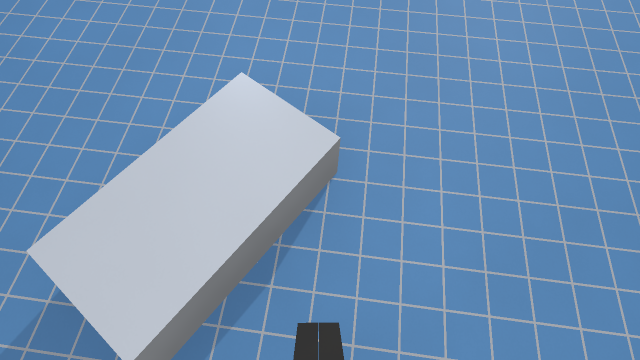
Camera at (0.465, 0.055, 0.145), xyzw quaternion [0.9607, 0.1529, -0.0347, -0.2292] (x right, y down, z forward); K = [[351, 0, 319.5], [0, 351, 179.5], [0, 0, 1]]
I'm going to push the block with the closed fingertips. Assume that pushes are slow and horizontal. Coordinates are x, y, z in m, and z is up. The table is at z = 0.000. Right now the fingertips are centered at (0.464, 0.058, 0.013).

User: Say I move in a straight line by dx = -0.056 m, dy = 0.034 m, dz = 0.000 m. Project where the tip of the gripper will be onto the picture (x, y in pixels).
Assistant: (213, 211)

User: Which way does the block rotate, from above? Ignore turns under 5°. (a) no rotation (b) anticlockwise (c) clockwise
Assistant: a

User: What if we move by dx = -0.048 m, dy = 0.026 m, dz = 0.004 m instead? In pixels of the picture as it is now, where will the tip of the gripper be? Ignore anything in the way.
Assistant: (220, 230)

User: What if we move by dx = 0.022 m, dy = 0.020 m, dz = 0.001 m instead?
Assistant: (396, 307)

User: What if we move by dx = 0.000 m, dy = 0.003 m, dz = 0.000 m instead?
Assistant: (321, 336)

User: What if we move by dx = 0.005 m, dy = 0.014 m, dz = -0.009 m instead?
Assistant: (343, 314)
